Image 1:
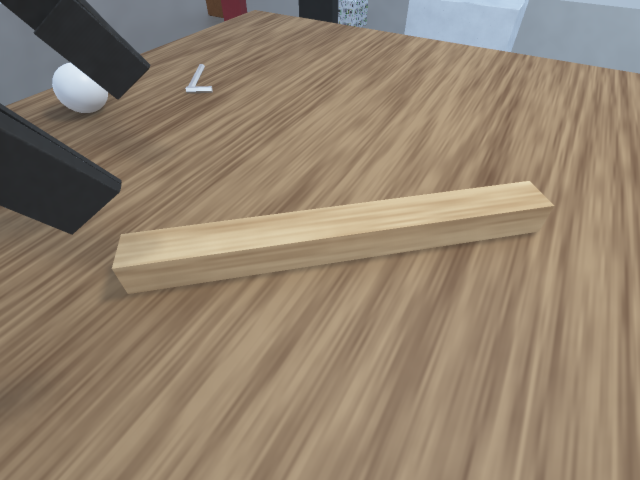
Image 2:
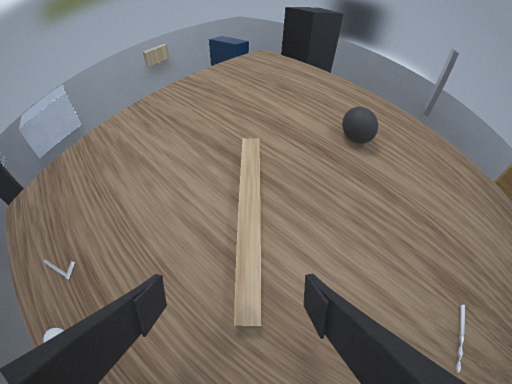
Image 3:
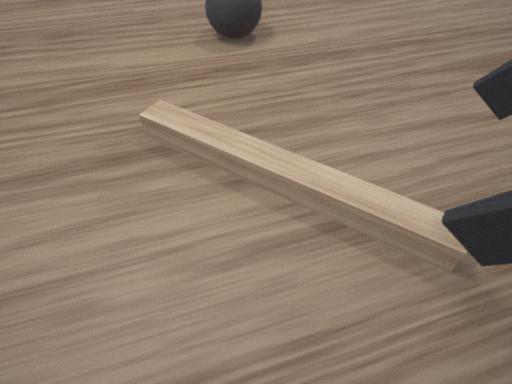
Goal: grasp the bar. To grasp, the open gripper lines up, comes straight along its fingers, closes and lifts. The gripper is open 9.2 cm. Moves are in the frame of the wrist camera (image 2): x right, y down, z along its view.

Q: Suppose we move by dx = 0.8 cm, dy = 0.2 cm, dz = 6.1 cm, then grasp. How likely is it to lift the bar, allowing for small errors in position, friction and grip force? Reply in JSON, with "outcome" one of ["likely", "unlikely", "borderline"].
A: {"outcome": "borderline"}

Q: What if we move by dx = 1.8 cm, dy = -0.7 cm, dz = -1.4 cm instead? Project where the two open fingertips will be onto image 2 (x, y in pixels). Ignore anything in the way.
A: [181, 292] and [337, 287]

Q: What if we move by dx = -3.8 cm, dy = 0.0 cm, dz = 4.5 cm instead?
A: [147, 264] and [248, 268]

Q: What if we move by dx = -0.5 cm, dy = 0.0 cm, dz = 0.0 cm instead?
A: [158, 289] and [296, 291]

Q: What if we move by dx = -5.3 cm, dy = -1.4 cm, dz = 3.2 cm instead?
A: [123, 252] and [227, 257]

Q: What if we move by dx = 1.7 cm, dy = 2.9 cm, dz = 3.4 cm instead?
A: [203, 305] and [313, 301]

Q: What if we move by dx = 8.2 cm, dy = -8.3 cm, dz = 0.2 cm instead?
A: [291, 162] and [409, 166]

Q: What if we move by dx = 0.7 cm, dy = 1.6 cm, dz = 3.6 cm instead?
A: [191, 290] and [302, 288]

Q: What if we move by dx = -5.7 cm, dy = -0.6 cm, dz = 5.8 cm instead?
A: [135, 252] and [227, 256]
